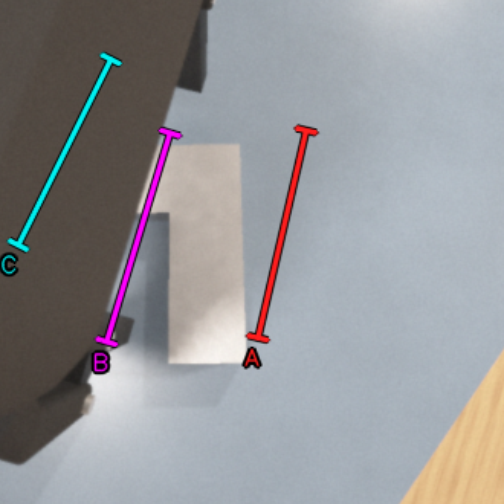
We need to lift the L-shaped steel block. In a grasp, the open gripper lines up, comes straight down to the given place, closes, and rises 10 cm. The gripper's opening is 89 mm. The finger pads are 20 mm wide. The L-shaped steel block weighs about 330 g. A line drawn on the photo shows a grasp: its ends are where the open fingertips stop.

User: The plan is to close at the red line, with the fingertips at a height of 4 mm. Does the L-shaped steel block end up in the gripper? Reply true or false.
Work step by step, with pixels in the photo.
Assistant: Open fingertips: [258, 337] and [306, 130]
Way in: a finger hits the L-shaped steel block at [234, 331].
Answer: false
